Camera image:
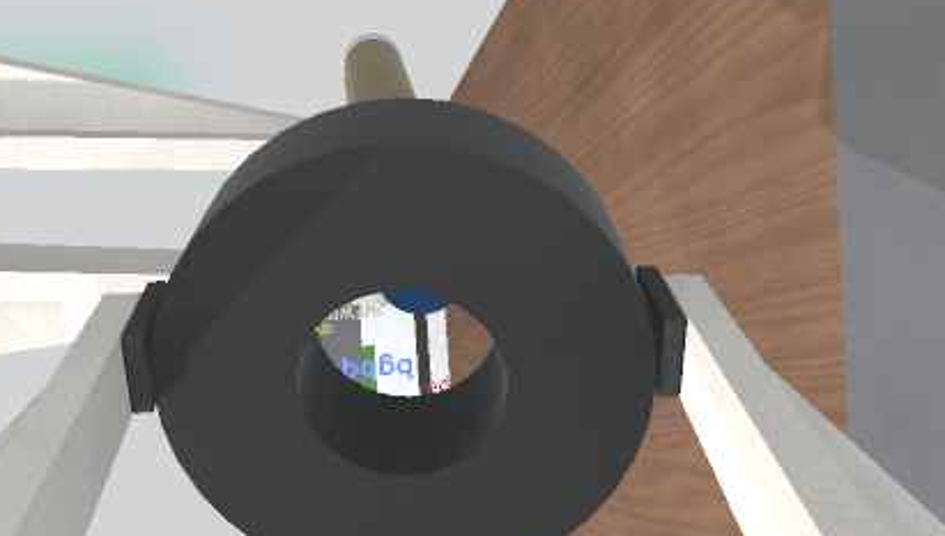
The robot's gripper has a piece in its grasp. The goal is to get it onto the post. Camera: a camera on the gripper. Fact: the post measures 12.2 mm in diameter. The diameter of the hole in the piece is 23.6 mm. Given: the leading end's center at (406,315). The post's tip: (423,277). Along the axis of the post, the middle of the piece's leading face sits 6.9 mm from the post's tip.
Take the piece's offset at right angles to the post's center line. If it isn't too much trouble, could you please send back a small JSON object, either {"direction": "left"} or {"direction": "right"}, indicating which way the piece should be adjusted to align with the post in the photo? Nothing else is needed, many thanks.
{"direction": "right"}
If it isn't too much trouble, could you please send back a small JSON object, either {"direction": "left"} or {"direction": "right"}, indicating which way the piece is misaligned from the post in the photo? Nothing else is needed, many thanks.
{"direction": "left"}
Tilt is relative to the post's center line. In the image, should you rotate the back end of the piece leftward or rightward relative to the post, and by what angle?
Rightward, 6°
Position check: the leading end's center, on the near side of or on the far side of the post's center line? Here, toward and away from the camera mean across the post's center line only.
far side
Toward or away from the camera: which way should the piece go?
Toward the camera
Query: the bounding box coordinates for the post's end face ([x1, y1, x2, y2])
[391, 247, 455, 307]
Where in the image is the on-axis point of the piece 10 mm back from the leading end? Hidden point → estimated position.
(404,352)
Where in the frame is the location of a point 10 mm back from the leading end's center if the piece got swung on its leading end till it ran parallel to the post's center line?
(413,349)
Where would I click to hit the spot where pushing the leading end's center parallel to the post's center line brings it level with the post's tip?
(402,294)
